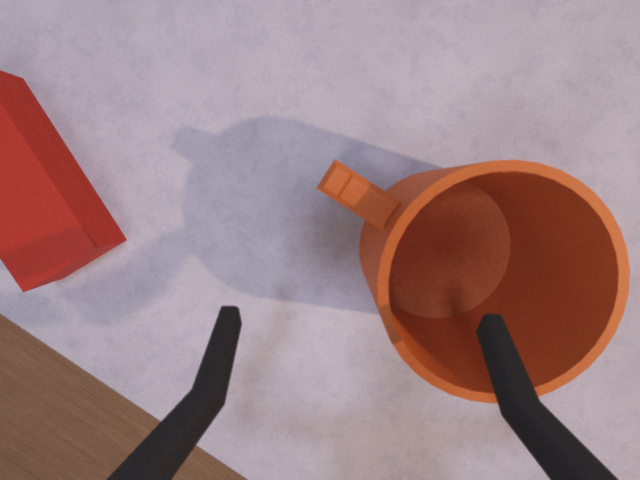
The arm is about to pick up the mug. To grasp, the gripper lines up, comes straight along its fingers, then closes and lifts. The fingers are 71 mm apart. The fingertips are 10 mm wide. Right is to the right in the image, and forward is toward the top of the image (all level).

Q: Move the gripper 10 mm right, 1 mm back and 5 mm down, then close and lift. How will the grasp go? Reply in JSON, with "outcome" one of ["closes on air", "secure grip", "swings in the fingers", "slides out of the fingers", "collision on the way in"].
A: {"outcome": "closes on air"}
